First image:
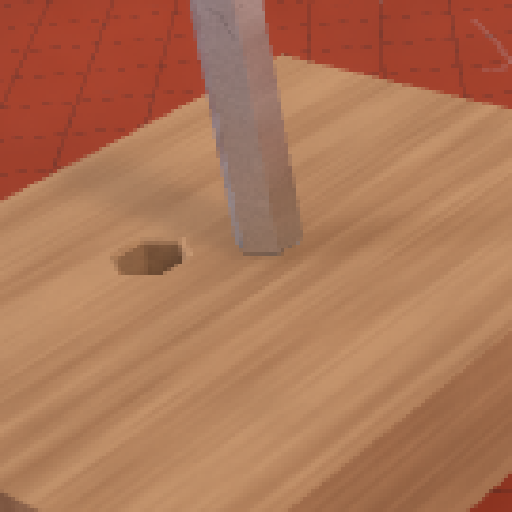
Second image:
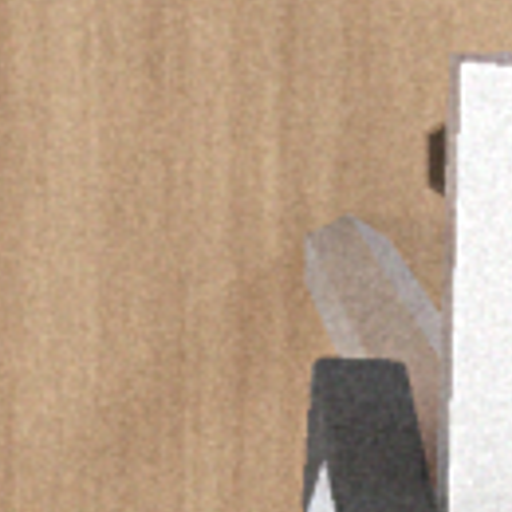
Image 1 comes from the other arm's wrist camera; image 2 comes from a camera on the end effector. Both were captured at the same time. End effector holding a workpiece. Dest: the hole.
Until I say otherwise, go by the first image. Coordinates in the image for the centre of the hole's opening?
[151, 254]
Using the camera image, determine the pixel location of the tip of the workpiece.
[269, 243]
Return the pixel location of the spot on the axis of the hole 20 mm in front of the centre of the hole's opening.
[123, 101]
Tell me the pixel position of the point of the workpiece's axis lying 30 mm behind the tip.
[226, 3]
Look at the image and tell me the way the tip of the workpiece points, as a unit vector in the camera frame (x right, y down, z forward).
[0.12, 0.90, 0.42]
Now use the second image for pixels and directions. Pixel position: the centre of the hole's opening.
[472, 163]
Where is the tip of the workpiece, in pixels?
[345, 258]
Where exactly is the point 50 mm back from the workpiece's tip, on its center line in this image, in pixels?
[432, 413]
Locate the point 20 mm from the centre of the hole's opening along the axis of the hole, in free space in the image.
[502, 203]
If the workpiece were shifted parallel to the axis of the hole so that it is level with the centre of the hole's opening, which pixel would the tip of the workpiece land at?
[345, 258]
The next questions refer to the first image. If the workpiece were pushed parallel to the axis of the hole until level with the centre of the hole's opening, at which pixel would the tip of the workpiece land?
[270, 245]
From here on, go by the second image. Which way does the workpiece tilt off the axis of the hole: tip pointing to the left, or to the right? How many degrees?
left, 3°
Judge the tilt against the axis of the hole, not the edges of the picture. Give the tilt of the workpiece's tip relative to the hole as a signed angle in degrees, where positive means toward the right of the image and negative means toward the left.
-3°
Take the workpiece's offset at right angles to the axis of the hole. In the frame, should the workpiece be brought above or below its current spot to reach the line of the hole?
Above
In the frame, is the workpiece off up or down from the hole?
down
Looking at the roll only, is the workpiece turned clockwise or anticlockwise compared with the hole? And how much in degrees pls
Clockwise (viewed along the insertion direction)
clockwise, 1°
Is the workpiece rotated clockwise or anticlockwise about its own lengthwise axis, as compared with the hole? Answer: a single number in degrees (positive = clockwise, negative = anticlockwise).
1
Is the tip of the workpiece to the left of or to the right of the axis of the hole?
left
